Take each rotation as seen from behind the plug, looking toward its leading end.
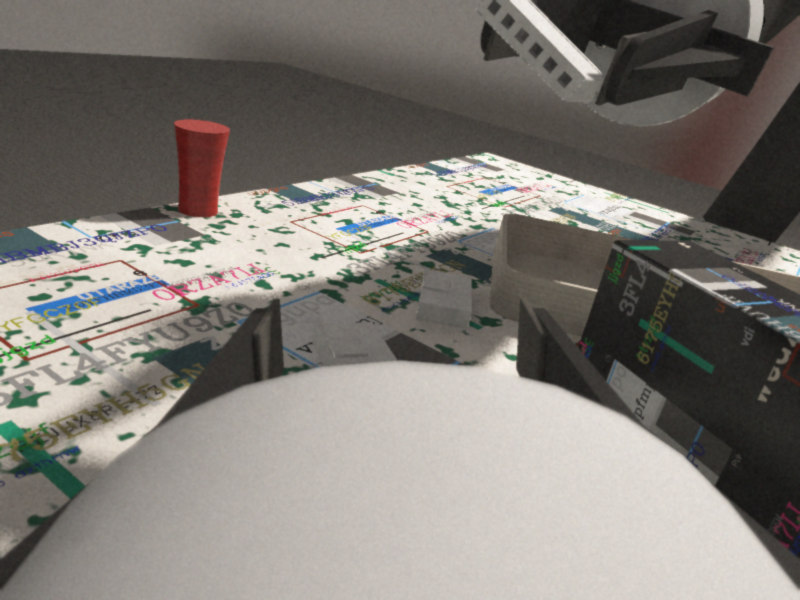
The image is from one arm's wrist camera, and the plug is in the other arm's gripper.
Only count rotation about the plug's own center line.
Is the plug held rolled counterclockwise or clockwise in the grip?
Counterclockwise
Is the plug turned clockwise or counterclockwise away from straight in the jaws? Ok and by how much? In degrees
Counterclockwise, 22°
